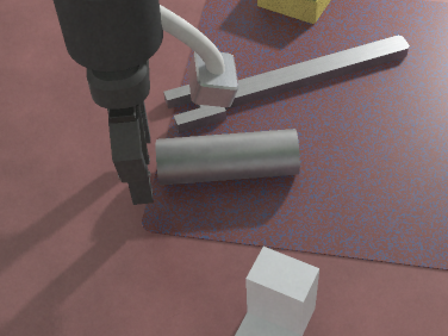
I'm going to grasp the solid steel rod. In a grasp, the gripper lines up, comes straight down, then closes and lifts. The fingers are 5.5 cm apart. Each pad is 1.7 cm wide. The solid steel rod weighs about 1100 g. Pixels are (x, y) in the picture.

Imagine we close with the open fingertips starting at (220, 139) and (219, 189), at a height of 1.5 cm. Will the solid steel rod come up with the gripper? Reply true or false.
true
